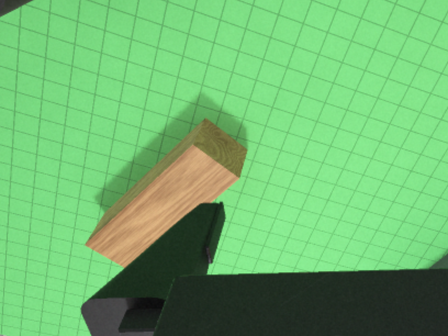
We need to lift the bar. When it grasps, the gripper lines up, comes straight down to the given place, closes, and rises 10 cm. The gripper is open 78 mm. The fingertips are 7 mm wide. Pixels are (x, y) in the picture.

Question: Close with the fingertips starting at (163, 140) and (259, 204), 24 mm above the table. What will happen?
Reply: It's held firmly, and lifts cleanly.
